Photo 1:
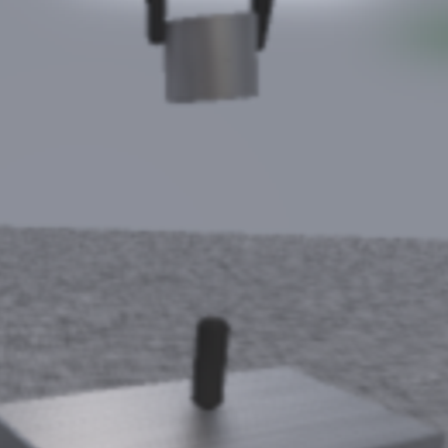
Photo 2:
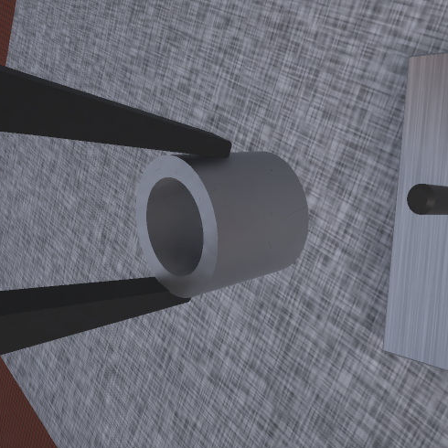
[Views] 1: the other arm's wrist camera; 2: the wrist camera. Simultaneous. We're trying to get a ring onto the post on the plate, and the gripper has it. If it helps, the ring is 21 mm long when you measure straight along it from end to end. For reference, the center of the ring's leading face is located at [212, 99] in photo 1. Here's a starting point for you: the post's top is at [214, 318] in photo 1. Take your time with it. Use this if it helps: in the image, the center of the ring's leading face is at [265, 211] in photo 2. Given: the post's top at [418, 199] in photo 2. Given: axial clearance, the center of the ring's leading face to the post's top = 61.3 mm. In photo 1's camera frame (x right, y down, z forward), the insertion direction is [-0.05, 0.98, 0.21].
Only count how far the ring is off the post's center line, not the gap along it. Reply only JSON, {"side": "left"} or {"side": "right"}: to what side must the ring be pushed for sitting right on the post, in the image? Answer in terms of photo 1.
{"side": "right"}
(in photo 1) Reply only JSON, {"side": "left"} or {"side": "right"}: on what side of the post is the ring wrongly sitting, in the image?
{"side": "left"}
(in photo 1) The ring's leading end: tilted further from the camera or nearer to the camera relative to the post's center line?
further
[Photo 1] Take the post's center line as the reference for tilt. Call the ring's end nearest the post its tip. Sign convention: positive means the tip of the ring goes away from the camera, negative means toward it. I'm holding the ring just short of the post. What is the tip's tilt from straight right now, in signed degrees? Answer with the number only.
3
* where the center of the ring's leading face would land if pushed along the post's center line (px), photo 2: [406, 212]
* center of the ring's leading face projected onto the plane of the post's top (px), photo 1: [193, 316]
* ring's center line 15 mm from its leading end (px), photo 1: [209, 42]
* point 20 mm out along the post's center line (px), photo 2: [384, 197]
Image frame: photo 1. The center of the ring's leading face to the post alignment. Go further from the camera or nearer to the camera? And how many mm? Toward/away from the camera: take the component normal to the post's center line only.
0.0 mm
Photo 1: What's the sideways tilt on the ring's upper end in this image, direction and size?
Left, 8°
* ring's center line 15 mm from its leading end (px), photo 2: [204, 222]
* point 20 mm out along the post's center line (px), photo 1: [220, 250]
